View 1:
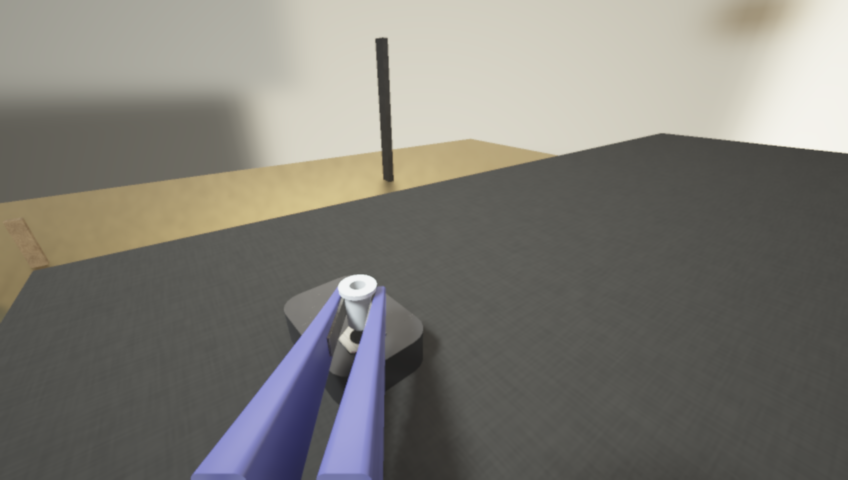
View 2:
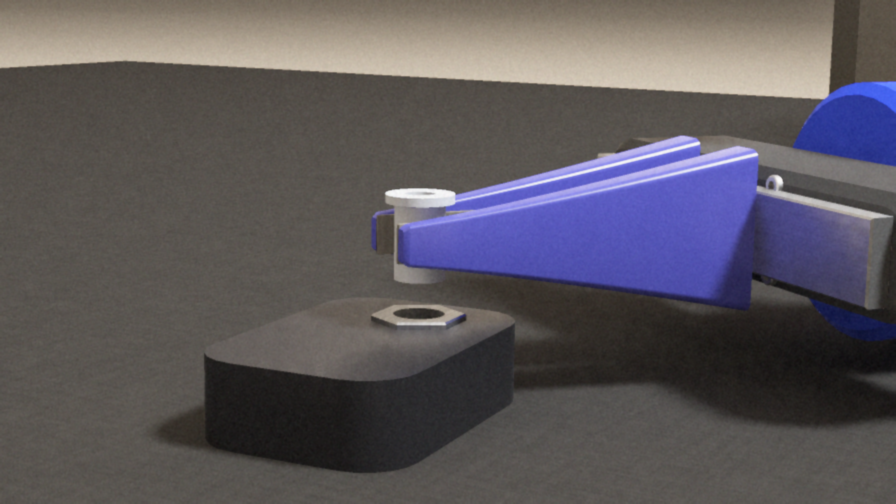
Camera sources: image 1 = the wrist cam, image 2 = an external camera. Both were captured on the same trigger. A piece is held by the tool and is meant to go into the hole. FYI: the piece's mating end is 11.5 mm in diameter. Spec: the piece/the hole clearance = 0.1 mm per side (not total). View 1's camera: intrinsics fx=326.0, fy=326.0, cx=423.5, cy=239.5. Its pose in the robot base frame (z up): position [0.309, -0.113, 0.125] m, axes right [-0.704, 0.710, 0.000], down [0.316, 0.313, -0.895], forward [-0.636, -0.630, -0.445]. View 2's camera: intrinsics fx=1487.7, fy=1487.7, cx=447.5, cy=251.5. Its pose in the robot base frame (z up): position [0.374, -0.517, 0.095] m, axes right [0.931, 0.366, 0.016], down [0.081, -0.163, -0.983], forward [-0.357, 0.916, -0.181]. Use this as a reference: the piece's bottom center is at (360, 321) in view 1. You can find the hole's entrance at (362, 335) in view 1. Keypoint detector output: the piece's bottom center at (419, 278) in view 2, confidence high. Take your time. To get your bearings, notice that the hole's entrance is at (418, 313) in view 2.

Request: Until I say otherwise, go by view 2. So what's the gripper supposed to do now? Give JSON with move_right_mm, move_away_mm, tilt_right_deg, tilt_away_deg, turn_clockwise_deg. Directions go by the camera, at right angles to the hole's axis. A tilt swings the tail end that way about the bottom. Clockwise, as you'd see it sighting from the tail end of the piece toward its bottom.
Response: {"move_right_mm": -0.1, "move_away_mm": 0.0, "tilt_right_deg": 0, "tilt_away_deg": -1, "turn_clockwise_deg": 0}
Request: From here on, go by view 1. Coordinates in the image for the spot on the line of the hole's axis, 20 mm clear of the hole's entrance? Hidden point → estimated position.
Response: (358, 299)
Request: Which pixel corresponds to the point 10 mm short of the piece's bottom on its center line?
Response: (359, 303)
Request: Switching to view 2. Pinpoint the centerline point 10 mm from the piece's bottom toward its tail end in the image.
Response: (420, 235)
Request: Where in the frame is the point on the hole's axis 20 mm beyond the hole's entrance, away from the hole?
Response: (420, 226)
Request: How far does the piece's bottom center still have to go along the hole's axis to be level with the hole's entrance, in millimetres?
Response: 8.0 mm
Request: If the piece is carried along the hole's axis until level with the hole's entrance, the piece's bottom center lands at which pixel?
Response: (419, 313)
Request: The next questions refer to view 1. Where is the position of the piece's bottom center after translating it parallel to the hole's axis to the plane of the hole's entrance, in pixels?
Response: (362, 335)
